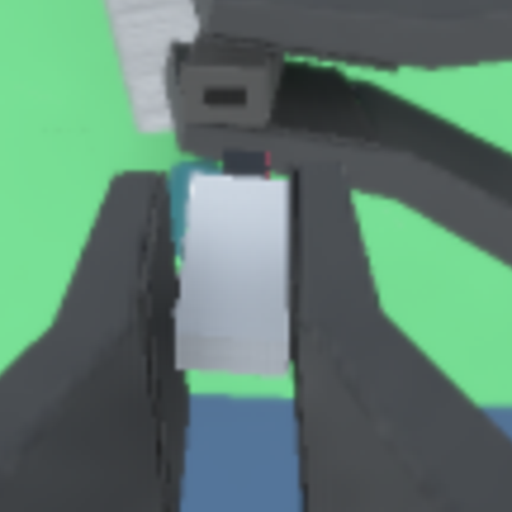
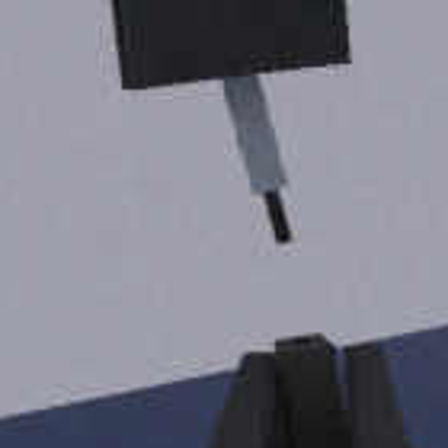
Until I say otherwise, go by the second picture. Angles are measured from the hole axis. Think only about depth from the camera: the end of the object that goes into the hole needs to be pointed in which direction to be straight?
Toward the camera

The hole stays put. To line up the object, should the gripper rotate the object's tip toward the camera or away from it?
Rotate the tip 5° toward the camera.

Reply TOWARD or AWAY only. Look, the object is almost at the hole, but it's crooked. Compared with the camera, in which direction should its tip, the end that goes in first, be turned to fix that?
TOWARD

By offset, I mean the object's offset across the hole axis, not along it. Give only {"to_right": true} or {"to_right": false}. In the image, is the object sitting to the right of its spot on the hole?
{"to_right": false}

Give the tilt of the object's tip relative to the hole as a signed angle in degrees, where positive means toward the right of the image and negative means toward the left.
+8°

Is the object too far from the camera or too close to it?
Too close to the camera, by 4.0 mm.
